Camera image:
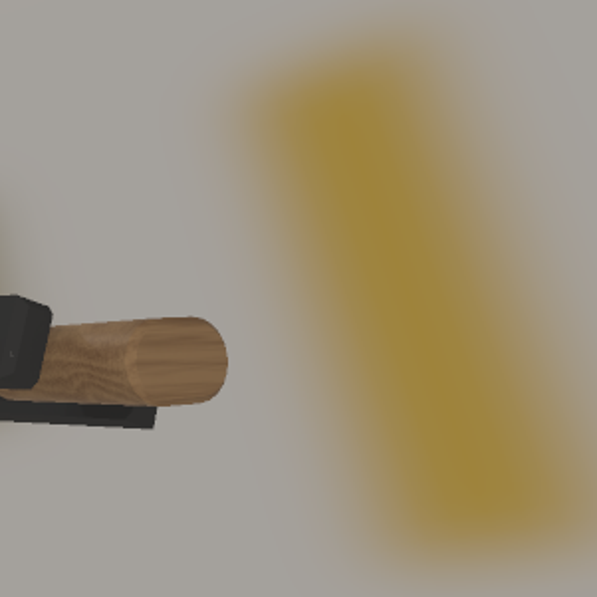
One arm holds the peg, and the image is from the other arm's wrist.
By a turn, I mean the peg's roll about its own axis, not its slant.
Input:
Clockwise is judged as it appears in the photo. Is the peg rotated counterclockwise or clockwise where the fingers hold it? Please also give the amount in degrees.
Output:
19° counterclockwise
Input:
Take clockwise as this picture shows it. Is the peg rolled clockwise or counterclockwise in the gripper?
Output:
counterclockwise
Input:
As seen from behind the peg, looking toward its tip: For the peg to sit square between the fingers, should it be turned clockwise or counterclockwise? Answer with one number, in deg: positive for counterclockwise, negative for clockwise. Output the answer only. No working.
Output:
19
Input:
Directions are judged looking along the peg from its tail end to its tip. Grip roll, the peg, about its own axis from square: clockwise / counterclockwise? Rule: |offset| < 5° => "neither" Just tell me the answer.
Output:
clockwise
